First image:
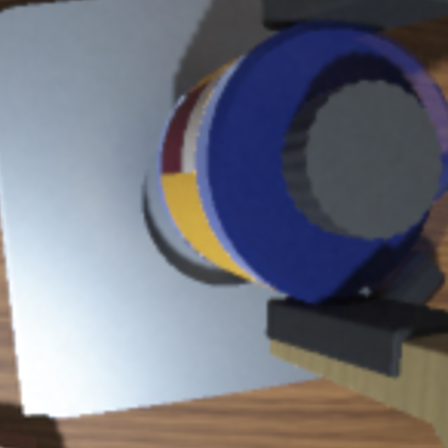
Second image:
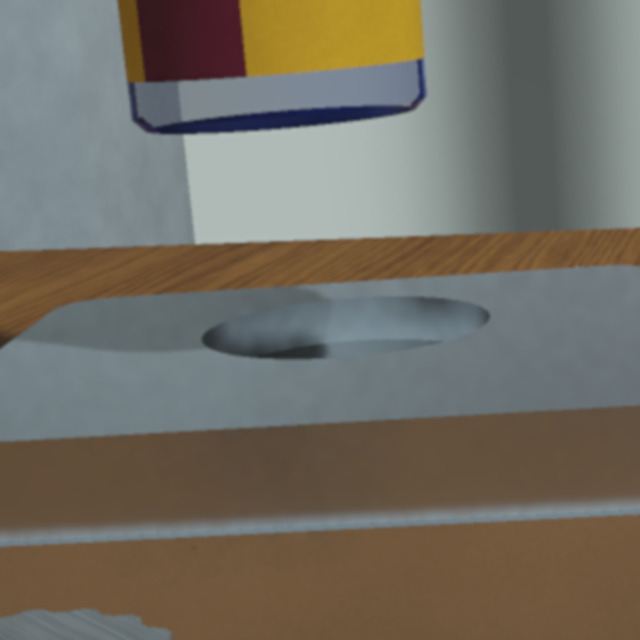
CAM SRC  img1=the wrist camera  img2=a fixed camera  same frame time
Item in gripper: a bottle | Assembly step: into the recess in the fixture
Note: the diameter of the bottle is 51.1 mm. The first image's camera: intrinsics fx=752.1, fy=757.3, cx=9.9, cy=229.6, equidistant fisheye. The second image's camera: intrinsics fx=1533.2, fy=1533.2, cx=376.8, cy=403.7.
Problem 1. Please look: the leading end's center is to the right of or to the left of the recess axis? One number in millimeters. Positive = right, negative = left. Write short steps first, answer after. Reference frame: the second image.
Leading end at [280, 119], recess at [345, 325]
Gap along the axis ≈ 37.5 mm
Pushed straight in, it lands at [300, 330]
Its miss has a component of 45.5 px left
Scale that way ≈ 5.56 px/mm
Offset = 45.5 / 5.56 = 8.2 mm
=> -8.2
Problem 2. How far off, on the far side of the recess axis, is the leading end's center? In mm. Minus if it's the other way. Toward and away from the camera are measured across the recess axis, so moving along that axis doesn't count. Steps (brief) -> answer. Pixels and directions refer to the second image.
The second image: leading end at [280, 119], recess at [345, 325]
The first image: leading end at [254, 169], recess at [227, 198]
Let g be the gap along the axis, d the offset away from the second image's camera, and s the offset to the right in the second image
s ≈ -8.2 mm
In the second image it looks 36.5 mm out along the axis: 0.98 g + 0.2 d = 36.5
In the first image it looks 6.5 mm out along the axis: 0.26 g + 0.93 d + 0.27 s = 6.5
Solving: g = 37.5 mm, d = -1.1 mm
=> -1.1
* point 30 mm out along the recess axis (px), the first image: [257, 200]
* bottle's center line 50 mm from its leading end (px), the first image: [332, 163]
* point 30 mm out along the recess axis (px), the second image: [331, 157]
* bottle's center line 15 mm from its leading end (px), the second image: [272, 30]
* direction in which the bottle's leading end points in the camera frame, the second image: [0.08, 0.96, 0.25]
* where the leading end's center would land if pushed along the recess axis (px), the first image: [218, 172]
